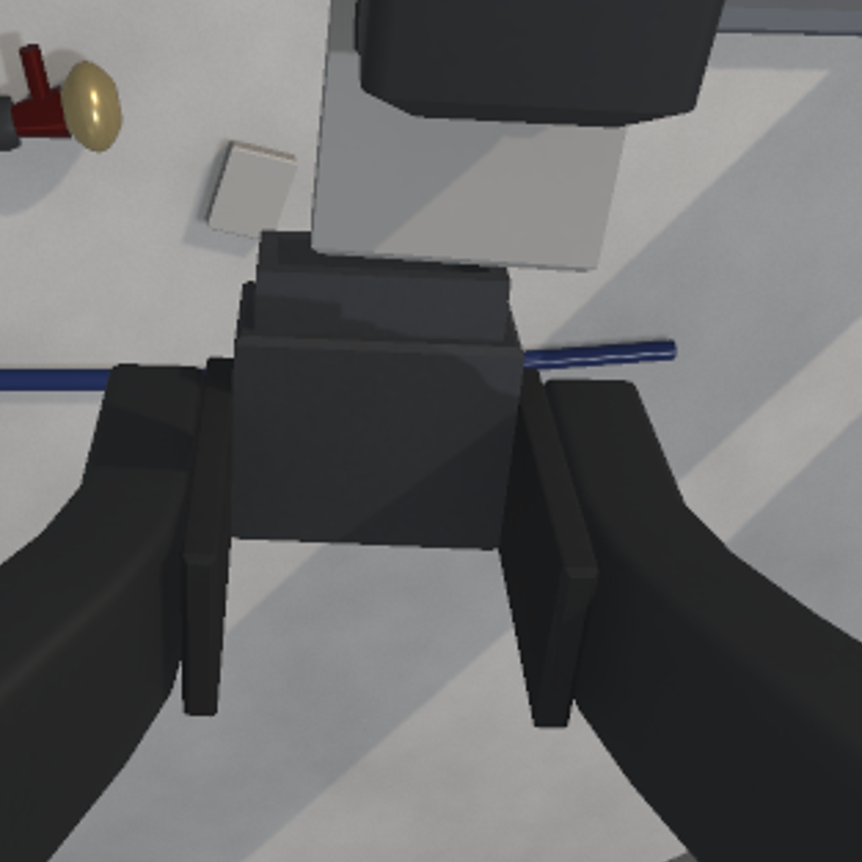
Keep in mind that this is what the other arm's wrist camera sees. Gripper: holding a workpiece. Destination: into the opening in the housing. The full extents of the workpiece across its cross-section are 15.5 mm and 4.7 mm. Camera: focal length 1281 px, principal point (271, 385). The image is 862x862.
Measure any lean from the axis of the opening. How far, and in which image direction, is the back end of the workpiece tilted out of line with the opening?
2.5° to the right

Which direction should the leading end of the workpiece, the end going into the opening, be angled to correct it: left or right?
right

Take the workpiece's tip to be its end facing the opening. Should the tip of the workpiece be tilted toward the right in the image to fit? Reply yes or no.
yes

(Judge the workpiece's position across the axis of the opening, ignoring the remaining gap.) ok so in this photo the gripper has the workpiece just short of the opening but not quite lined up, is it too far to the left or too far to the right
too far to the right

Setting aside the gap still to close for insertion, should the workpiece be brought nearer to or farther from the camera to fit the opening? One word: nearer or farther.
farther

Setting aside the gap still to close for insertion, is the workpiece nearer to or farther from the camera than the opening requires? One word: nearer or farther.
nearer
